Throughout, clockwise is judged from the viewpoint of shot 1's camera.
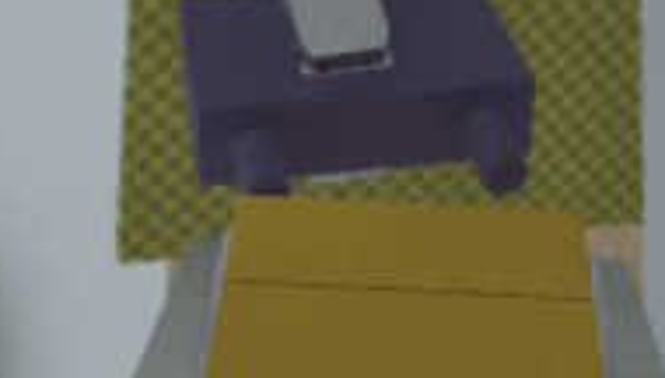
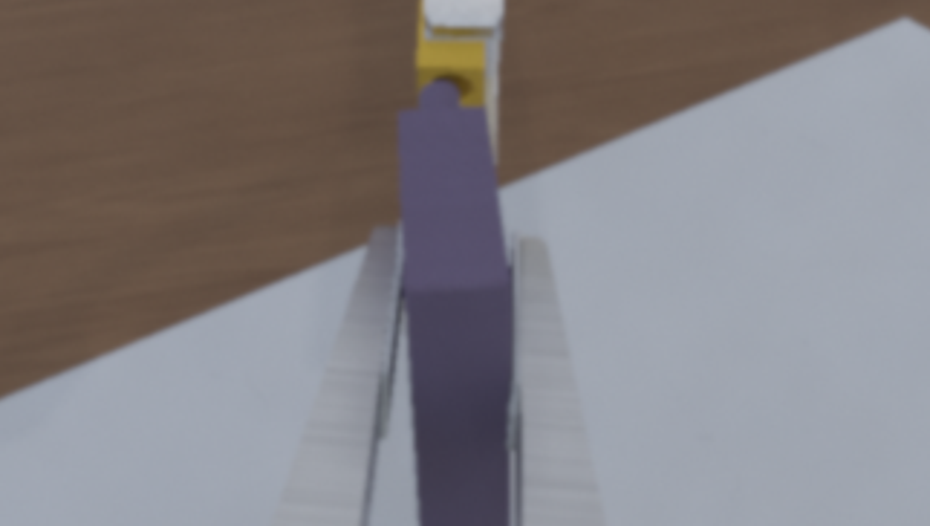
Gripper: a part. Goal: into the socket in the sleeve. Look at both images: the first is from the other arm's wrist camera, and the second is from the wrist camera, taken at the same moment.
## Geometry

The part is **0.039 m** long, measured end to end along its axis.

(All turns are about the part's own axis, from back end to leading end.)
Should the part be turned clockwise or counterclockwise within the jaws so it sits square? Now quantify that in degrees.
counterclockwise, 4 degrees

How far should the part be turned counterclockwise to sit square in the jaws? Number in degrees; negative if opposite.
+4
